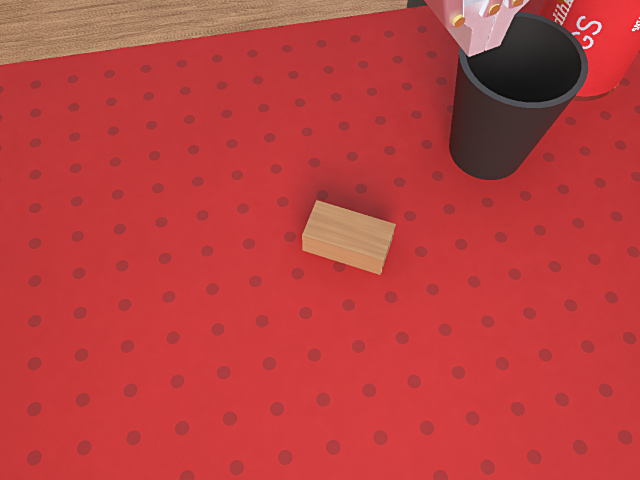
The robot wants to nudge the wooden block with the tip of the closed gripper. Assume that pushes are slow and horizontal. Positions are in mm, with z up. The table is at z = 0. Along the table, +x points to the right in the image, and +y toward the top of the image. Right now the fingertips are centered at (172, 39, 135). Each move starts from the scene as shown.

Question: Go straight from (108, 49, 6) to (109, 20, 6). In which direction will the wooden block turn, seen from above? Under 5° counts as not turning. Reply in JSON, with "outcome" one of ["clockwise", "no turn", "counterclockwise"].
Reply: {"outcome": "counterclockwise"}

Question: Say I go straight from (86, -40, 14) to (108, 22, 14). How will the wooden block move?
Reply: It slides, and turns clockwise by about 45° (seen from above).

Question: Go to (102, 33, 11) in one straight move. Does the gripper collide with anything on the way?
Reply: Yes

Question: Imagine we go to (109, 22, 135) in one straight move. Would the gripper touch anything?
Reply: No.

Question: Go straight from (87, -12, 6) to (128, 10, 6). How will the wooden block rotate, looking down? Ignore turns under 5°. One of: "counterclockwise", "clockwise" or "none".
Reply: clockwise

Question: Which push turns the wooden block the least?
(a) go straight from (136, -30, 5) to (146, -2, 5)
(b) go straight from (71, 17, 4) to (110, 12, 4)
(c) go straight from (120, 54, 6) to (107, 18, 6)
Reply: (b)
